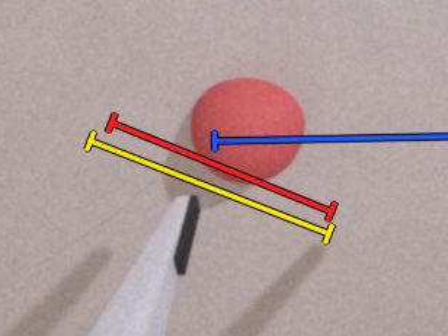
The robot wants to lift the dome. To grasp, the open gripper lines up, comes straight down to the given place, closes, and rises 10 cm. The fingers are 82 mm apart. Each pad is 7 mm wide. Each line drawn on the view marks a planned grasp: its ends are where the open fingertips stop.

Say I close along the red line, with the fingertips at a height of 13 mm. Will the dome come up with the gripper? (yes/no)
no
